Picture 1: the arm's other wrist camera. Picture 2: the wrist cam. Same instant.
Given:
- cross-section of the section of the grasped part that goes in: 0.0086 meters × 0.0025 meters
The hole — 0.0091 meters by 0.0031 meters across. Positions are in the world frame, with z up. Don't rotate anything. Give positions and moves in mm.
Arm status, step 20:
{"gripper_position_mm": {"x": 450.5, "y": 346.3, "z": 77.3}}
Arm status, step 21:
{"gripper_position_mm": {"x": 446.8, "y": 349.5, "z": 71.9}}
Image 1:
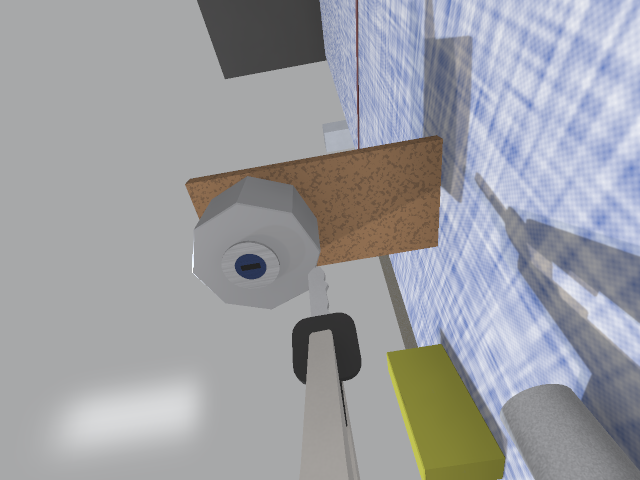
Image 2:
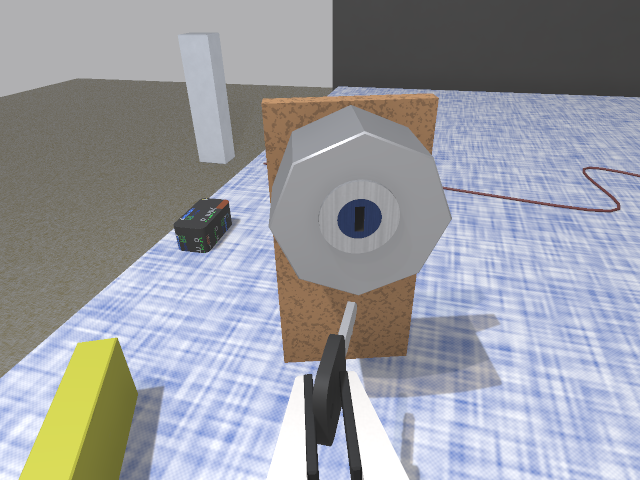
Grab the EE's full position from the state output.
{"x": 446.8, "y": 349.5, "z": 71.9}
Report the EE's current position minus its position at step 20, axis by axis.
{"x": -3.7, "y": 3.2, "z": -5.4}
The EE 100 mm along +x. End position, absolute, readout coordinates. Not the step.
{"x": 546.8, "y": 349.5, "z": 71.9}
